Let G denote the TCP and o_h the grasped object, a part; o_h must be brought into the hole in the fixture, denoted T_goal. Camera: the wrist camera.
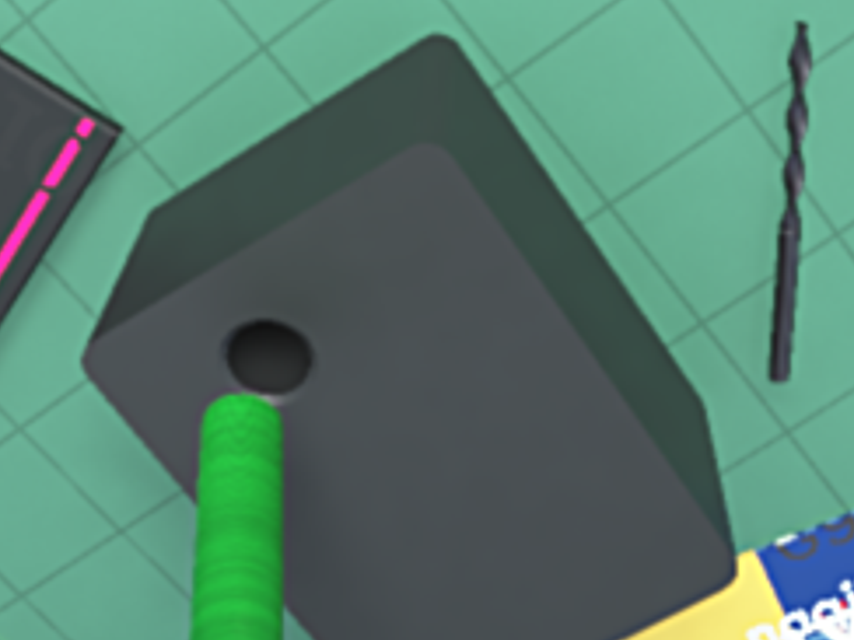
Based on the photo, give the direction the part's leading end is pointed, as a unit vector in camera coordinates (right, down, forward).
[-0.06, -0.49, 0.87]
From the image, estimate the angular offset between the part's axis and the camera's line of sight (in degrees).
38 deg
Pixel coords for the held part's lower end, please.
(242, 426)
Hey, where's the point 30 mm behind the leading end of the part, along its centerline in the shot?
(236, 630)
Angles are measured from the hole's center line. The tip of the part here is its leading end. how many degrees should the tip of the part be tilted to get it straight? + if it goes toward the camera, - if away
-5°
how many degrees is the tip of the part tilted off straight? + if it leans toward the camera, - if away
+5°
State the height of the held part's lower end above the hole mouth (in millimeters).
11.7 mm
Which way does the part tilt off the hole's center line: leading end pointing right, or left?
Left
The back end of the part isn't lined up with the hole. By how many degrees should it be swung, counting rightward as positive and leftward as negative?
-8°
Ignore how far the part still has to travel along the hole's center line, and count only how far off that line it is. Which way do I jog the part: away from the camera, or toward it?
toward
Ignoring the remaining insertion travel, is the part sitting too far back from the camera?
Yes.
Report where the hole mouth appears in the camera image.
(267, 363)
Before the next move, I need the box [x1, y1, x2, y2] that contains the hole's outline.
[225, 325, 310, 399]
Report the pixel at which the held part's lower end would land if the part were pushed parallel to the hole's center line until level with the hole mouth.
(257, 371)
